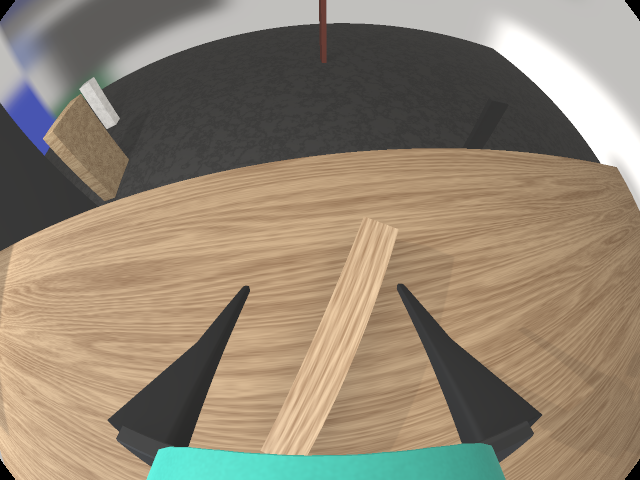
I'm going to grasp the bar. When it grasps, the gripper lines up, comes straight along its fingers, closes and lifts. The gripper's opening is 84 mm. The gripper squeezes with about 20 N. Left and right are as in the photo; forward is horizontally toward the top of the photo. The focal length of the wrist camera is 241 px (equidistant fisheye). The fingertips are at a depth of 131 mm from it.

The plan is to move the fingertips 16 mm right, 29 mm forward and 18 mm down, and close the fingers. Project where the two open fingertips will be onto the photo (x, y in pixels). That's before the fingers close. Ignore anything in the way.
[284, 253] and [407, 251]

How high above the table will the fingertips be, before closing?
54 mm

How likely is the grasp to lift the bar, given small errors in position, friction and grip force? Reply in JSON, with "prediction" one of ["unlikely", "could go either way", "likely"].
{"prediction": "unlikely"}
